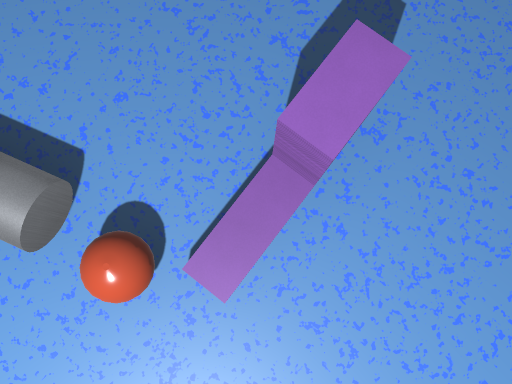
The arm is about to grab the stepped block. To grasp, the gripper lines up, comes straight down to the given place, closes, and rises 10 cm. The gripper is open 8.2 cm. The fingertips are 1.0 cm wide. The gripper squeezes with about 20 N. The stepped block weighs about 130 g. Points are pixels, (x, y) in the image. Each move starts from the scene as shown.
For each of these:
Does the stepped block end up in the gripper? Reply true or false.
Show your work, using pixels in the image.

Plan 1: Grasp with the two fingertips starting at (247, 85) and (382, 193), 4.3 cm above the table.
Way in: clear.
The fingers overlap it by 2.9 cm from their tips.
Width at the pads: 2.8 cm
Once gripped, the pads press on it head-on.
Weight: about 130 g
Center of mass: (311, 143), 0.1 cm horizontally from the middle of where it's gripped
The pads can hold that.
Answer: true

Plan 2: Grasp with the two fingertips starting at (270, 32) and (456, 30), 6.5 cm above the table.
Way in: clear.
The fingers overlap it by 0.7 cm from their tips.
They meet a corner or a slope.
That's too steep for friction to hold.
Answer: false

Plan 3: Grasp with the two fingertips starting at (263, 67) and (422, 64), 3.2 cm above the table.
Way in: clear.
The fingers overlap it by 4.0 cm from their tips.
They meet a corner or a slope.
That's too steep for friction to hold.
Answer: false
